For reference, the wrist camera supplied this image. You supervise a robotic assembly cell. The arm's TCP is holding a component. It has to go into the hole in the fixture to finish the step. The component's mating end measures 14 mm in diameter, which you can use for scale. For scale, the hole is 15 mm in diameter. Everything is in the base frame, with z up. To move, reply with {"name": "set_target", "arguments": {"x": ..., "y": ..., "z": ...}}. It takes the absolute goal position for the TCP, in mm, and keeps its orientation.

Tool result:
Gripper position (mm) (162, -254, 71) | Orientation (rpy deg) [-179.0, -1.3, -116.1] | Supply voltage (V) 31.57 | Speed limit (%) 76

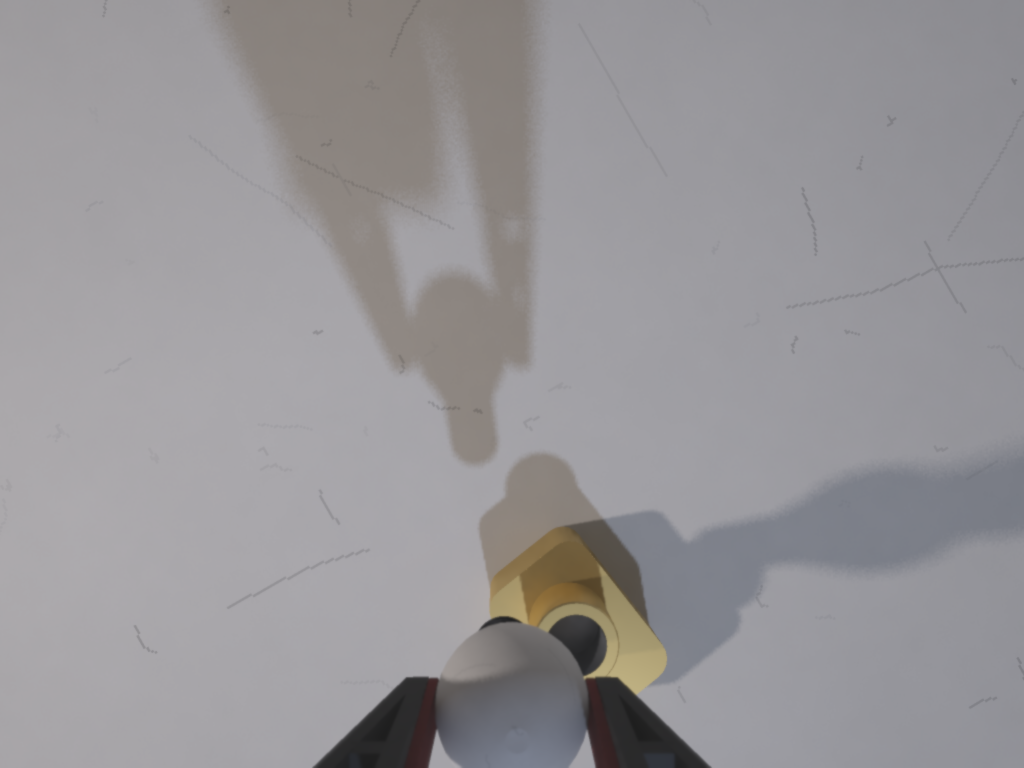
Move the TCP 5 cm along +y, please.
{"name": "set_target", "arguments": {"x": 162, "y": -204, "z": 71}}
